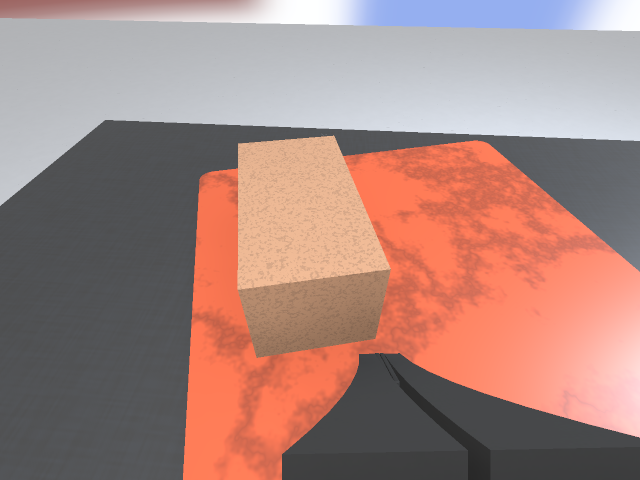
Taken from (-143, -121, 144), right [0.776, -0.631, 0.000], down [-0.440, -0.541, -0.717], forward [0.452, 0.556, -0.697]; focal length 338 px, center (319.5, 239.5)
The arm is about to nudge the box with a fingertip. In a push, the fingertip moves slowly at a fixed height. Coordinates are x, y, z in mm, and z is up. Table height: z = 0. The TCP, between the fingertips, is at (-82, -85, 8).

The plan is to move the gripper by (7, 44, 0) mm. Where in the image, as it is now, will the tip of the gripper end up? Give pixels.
(325, 287)

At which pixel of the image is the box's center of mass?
(300, 232)

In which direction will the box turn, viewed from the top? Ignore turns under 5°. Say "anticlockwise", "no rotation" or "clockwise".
no rotation

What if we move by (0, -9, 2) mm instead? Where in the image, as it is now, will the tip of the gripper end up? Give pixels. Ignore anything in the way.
(395, 374)

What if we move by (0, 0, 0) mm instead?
(379, 362)
